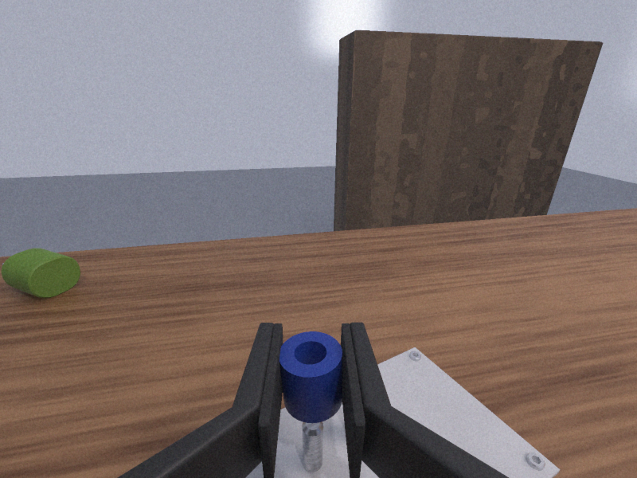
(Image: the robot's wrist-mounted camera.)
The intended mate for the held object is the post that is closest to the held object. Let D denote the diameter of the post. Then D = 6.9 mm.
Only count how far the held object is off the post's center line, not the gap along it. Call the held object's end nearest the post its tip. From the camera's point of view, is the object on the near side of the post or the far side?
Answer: The near side.
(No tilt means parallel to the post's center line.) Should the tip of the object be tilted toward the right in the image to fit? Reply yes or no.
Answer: no
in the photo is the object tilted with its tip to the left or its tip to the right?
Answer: right
